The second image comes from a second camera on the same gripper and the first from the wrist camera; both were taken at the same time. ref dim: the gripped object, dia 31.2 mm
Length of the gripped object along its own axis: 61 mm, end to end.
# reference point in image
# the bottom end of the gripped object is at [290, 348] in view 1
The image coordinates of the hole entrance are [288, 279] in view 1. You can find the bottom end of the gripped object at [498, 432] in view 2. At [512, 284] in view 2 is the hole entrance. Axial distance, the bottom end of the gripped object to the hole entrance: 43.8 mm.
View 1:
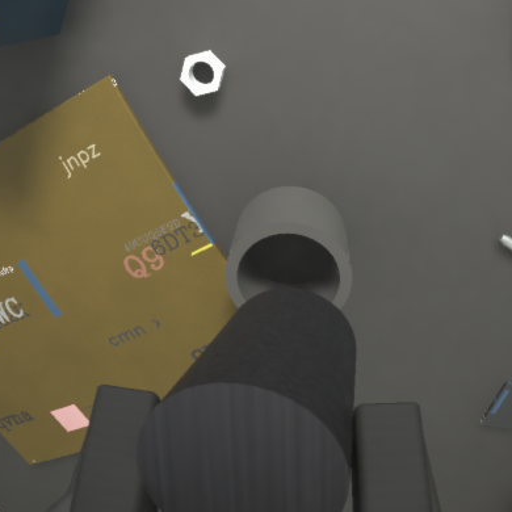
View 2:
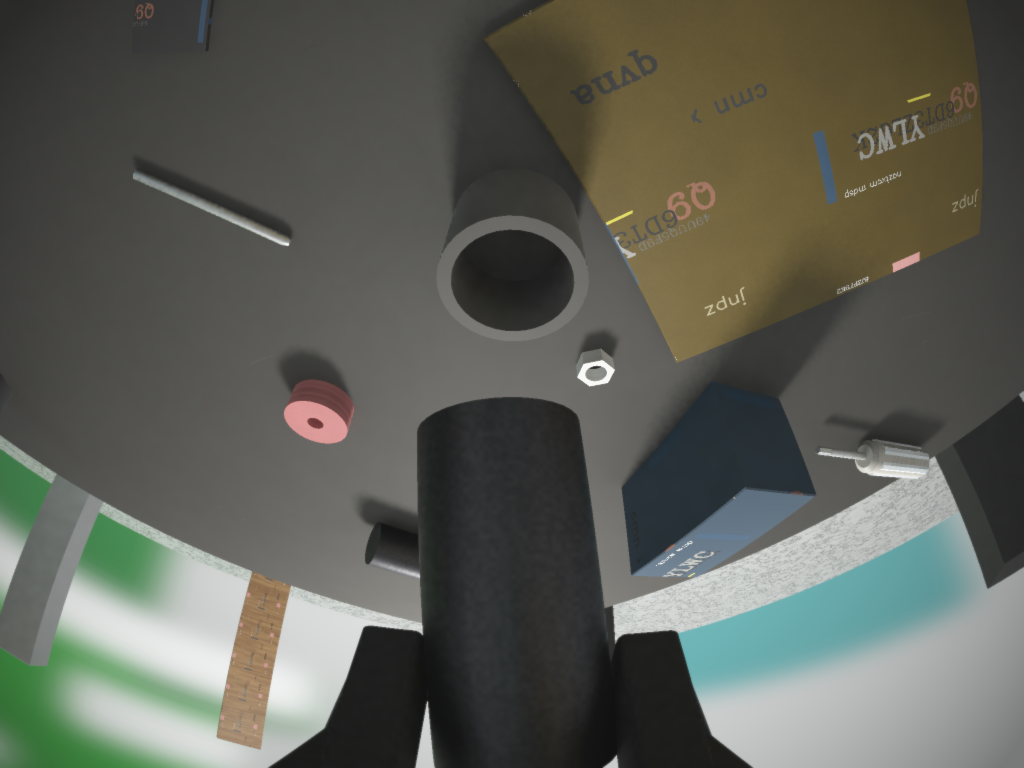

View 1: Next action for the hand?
Tilt the gripped object's tail end 6 degrees right and 15 degrees to the far side, pivoting on its tip. Move the gripped object 1.4 mm left and 4.1 mm to the far side. Then guide it straight in.
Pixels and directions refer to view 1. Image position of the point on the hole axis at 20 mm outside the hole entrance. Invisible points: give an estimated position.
[286, 312]
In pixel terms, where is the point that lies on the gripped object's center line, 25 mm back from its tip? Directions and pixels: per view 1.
[274, 387]
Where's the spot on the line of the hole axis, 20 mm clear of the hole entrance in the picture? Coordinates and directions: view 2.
[510, 335]
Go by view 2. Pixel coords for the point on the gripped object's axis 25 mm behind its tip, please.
[508, 563]
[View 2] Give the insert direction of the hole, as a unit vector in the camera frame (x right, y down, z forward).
[0.03, -0.73, 0.68]
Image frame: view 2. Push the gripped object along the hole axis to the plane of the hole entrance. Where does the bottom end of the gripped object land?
[506, 296]
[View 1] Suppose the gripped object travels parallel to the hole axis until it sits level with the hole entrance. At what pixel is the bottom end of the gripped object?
[293, 268]
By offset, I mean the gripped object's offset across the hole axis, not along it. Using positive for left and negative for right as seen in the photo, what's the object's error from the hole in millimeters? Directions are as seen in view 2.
+1.3 mm
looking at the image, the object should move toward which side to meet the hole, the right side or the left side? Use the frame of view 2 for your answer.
the right side
